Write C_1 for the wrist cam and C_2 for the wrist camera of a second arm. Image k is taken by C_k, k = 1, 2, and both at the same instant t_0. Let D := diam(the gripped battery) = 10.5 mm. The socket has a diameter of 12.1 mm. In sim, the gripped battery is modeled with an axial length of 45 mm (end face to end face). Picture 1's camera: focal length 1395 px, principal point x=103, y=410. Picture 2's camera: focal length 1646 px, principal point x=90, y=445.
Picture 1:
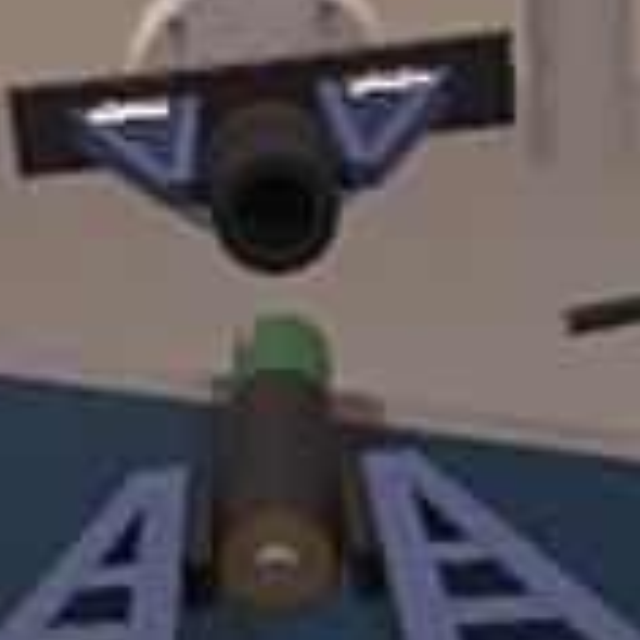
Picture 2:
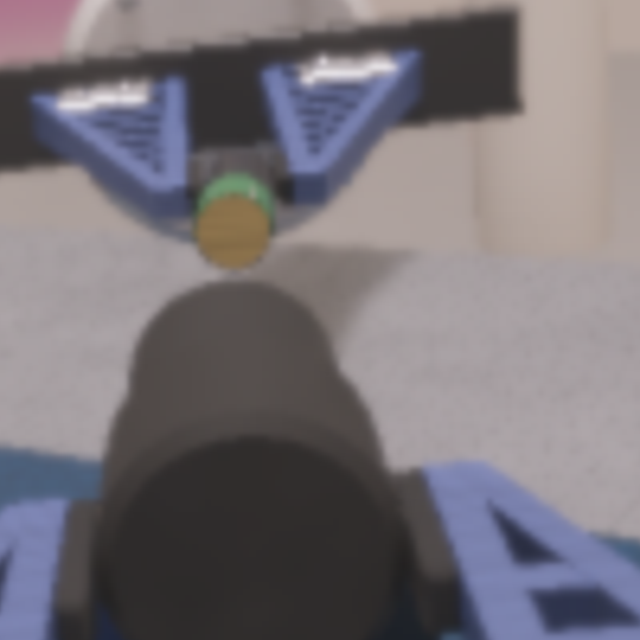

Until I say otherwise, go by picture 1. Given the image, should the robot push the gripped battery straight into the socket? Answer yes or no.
No. Tilt the gripped battery's back end 2° to the right and 5° toward the top of the picture, pivoting on its tip. Shift the gripped battery 1.6 mm to the right and 2.0 mm toward the top of the picture. Then slide it straight in.

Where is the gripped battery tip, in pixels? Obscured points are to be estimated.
x=281, y=356

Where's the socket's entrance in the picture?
x=276, y=214

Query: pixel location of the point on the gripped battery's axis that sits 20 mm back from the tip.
x=279, y=435

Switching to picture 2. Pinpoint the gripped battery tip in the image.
x=233, y=232

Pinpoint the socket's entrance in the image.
x=232, y=378

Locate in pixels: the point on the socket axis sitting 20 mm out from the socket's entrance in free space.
x=226, y=316

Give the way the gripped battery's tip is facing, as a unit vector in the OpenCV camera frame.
[-0.11, 0.30, -0.95]

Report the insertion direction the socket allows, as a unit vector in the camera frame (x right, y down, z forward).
[-0.05, 0.36, -0.93]

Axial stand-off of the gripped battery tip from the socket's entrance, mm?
62.6 mm

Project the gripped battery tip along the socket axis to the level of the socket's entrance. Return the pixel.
x=254, y=394

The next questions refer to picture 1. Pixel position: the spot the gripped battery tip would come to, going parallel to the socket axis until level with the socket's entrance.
x=265, y=227

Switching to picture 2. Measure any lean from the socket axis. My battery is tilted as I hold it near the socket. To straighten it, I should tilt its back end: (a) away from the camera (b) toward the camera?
b

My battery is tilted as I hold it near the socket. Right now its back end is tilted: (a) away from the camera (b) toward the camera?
a
